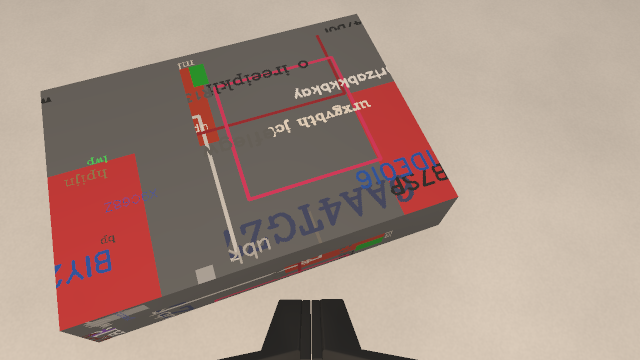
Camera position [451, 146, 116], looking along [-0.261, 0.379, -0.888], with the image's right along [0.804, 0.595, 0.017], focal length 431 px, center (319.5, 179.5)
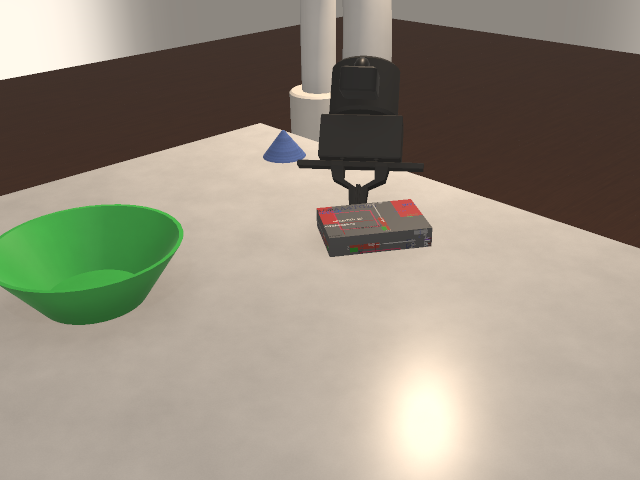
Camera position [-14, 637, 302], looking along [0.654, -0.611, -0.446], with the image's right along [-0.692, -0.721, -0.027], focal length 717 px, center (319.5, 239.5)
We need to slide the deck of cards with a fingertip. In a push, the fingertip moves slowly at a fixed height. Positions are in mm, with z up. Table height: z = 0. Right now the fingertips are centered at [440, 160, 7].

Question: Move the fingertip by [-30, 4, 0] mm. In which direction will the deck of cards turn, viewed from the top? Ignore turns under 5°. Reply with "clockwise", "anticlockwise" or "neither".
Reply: clockwise
